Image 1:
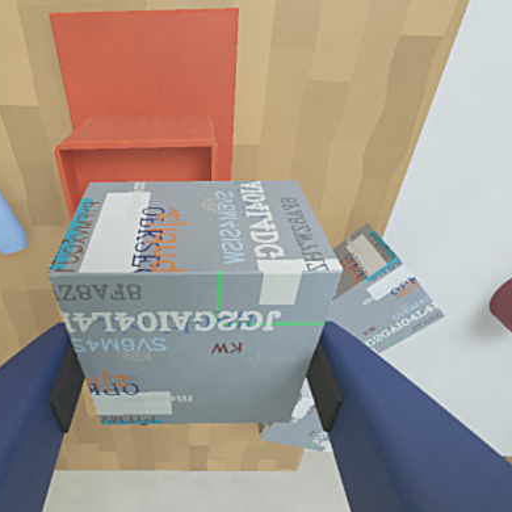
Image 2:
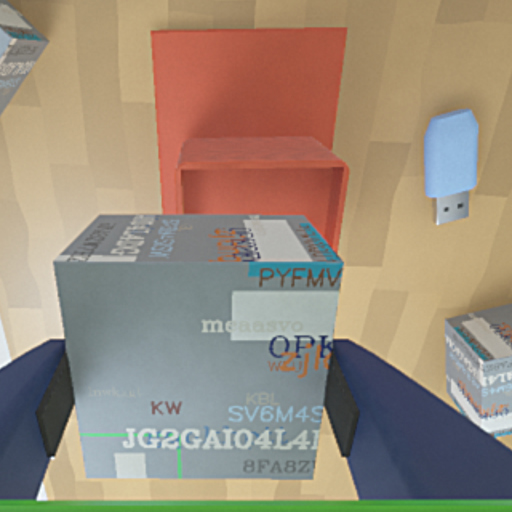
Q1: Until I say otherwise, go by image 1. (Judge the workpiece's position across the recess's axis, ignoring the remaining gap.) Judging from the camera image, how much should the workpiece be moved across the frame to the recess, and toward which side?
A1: 16.6 mm toward the left

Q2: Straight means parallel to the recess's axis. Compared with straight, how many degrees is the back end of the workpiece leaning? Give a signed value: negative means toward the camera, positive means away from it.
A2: +5.1°

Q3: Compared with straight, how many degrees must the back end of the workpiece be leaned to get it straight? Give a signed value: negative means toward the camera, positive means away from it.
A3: -5.1°

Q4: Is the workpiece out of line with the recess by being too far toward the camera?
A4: Yes
